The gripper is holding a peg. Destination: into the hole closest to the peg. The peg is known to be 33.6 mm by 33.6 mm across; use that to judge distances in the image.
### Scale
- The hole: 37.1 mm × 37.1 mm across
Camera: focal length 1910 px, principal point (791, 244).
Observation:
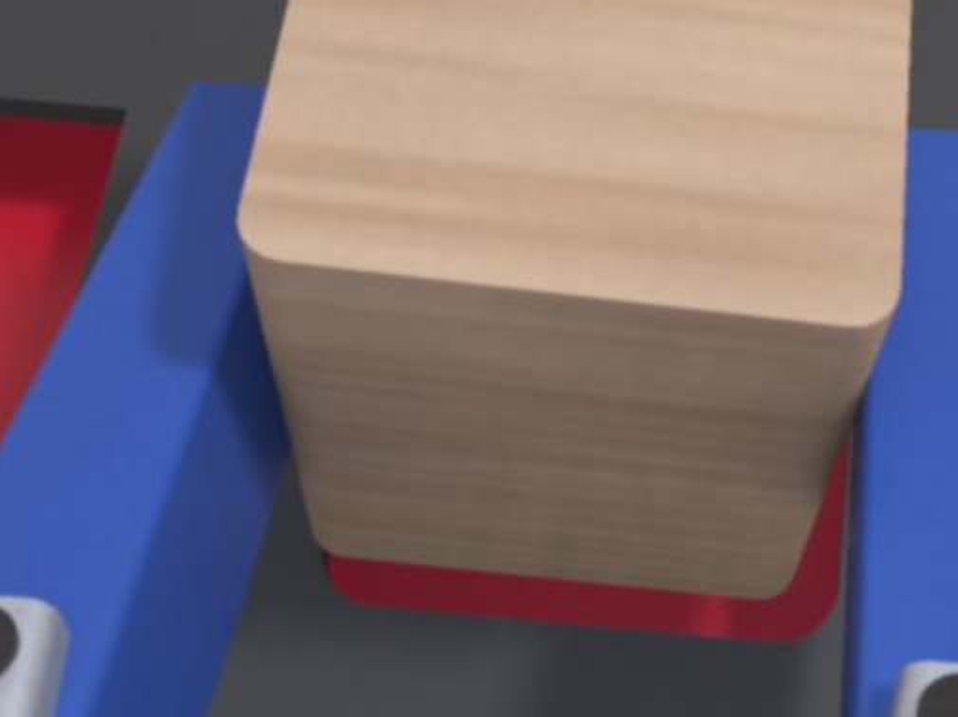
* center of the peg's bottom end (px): (579, 360)
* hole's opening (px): (605, 381)
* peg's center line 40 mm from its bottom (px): (603, 42)
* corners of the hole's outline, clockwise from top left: (401, 146), (866, 187), (835, 647), (310, 600)
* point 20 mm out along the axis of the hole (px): (591, 263)
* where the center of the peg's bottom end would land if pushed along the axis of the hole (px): (582, 379)
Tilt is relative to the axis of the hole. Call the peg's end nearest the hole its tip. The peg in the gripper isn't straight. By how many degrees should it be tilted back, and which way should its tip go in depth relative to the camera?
2°, tip away from the camera
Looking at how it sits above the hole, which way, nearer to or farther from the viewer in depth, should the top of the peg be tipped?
Toward the viewer
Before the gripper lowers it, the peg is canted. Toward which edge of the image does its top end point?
Right
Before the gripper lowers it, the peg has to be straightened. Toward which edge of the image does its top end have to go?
Left
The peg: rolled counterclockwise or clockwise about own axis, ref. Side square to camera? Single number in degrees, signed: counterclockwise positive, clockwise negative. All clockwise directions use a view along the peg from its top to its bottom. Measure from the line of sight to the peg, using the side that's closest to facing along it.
-3
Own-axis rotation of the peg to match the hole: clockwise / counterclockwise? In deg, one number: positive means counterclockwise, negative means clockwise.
-1
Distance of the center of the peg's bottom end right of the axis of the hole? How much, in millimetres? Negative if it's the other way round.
-1.6
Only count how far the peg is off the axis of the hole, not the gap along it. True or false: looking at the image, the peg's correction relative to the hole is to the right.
True
